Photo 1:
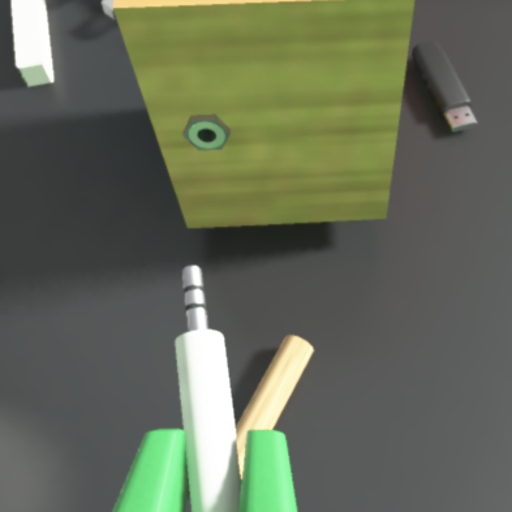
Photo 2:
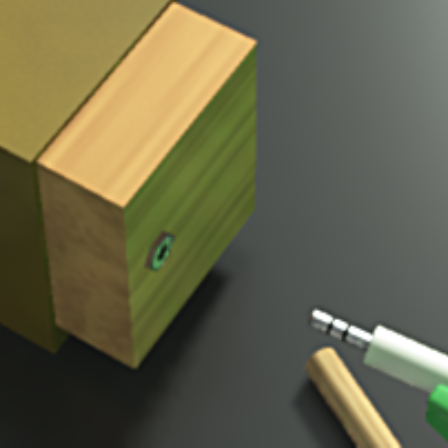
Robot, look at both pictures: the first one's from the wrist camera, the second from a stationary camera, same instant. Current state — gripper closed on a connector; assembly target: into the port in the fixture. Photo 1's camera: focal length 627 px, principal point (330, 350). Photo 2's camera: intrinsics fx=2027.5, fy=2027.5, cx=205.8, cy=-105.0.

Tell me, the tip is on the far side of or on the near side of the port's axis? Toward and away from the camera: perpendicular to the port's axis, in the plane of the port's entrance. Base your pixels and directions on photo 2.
Near side

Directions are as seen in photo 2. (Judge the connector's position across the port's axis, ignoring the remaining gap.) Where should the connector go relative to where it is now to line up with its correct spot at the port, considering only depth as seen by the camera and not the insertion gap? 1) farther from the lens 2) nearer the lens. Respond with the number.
1

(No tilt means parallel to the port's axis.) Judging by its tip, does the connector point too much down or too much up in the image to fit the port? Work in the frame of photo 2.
down

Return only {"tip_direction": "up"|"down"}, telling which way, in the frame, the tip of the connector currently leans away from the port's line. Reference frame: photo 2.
{"tip_direction": "down"}

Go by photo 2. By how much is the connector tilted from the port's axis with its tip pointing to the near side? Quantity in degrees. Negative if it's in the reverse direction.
7

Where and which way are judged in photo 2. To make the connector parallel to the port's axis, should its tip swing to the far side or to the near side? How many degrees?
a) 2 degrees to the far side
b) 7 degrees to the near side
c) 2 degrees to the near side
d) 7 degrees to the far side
d

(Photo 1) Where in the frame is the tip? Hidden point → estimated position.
(191, 268)

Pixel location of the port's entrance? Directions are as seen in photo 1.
(206, 135)

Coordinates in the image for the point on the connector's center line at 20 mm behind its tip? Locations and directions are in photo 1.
(203, 372)

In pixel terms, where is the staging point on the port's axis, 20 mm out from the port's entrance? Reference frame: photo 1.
(204, 210)

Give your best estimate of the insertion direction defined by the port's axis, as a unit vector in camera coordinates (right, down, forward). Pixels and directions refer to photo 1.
[-0.06, -0.90, 0.43]

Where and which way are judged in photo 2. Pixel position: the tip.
(310, 317)

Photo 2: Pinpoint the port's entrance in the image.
(162, 252)

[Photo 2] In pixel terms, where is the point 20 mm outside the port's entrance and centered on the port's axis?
(239, 293)

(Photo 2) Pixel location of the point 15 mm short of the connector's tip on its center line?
(376, 346)

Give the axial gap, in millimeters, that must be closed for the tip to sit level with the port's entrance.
38.3 mm

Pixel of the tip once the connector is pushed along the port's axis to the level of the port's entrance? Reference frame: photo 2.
(159, 237)

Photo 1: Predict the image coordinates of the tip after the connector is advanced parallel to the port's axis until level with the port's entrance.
(197, 111)

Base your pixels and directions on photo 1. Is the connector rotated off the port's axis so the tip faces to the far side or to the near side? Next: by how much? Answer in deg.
3 degrees to the near side

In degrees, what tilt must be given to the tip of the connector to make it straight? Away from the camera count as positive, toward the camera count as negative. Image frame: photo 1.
+3°

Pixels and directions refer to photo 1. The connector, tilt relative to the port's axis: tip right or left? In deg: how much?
8 degrees left

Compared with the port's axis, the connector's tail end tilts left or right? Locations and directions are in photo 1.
Right
